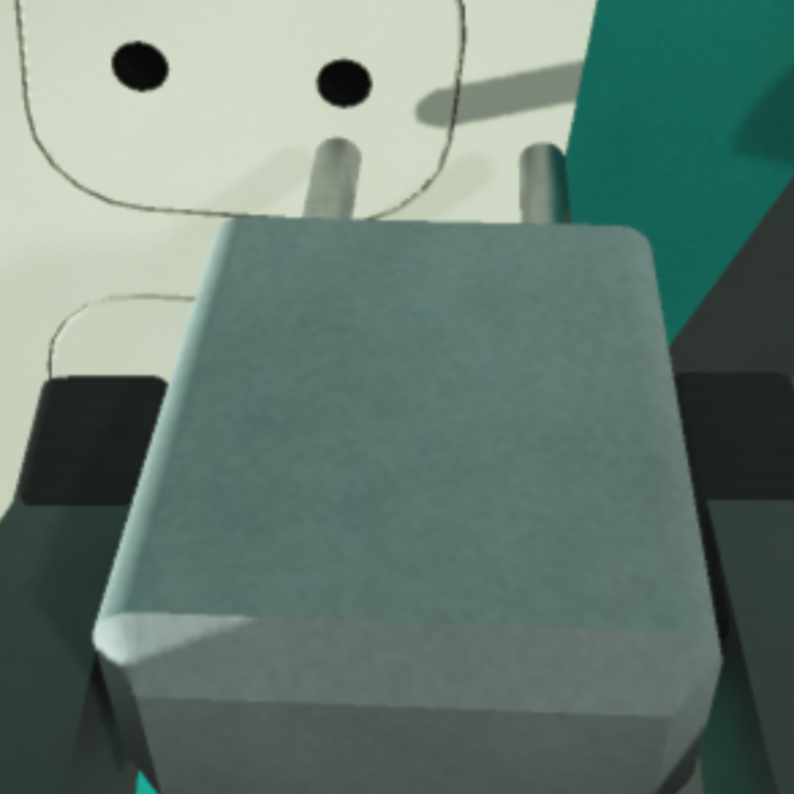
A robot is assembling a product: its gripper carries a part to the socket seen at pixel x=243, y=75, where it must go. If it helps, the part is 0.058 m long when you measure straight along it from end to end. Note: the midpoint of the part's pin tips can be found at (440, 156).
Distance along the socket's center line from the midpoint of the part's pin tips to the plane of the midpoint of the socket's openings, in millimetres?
5.0 mm
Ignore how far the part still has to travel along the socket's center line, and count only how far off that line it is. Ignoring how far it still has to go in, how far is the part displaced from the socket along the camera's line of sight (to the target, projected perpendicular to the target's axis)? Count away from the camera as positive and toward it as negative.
+4.3 mm
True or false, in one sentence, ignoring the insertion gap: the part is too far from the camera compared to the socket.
True, it is too far from the camera.
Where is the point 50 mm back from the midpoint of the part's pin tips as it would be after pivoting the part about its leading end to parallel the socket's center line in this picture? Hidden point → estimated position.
(471, 610)
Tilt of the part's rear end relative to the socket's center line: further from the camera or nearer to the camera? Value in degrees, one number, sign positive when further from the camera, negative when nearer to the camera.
3
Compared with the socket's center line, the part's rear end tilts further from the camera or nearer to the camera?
Further
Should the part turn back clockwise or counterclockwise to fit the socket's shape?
clockwise
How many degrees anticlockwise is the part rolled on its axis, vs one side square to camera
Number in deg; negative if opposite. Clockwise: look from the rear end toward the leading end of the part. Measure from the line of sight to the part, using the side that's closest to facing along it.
3
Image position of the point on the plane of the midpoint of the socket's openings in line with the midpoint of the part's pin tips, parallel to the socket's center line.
(438, 128)
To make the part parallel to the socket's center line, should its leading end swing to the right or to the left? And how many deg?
Left, 4°
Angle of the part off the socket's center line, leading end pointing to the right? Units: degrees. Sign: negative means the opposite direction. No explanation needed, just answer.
4
